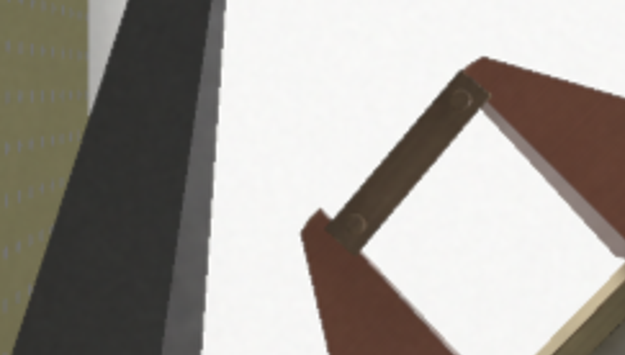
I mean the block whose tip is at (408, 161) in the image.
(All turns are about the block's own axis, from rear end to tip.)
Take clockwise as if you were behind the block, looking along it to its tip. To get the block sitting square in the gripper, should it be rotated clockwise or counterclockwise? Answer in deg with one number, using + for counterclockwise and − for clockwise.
6
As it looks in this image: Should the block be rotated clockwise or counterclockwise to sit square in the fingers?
Clockwise
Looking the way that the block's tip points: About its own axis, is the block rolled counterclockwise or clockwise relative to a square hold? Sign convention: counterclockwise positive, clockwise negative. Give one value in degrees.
-6
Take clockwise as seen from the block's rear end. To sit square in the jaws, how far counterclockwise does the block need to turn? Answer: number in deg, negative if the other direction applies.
6
